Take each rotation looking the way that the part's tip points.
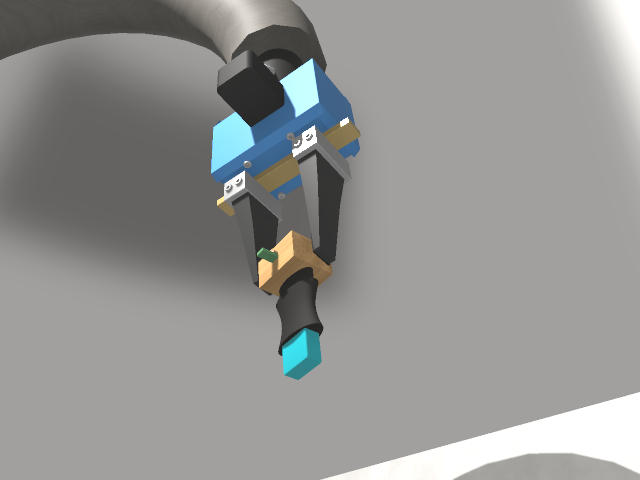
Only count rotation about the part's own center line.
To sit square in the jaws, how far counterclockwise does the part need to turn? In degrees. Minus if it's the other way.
16
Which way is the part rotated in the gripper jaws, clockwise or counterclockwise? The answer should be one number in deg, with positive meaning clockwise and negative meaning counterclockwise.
16
